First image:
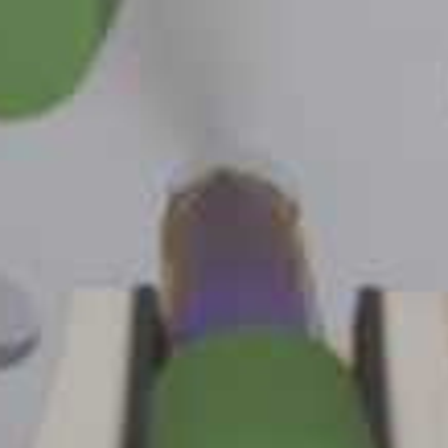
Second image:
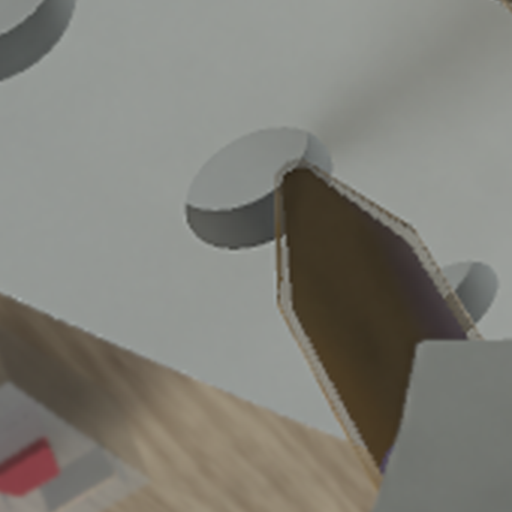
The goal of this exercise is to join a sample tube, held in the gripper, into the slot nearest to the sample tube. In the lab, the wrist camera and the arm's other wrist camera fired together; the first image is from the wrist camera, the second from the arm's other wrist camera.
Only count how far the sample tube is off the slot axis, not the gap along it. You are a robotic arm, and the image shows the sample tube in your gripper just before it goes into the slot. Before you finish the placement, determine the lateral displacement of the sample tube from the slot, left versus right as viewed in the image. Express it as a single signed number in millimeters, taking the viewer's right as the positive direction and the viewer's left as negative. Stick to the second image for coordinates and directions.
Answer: +3.4 mm
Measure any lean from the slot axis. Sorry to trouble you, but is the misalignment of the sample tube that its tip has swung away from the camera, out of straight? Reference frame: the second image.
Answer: No
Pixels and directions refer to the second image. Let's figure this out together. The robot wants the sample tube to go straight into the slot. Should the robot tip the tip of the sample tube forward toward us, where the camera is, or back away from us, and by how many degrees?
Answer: Back away from us, 7 degrees.
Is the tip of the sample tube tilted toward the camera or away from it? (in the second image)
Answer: toward
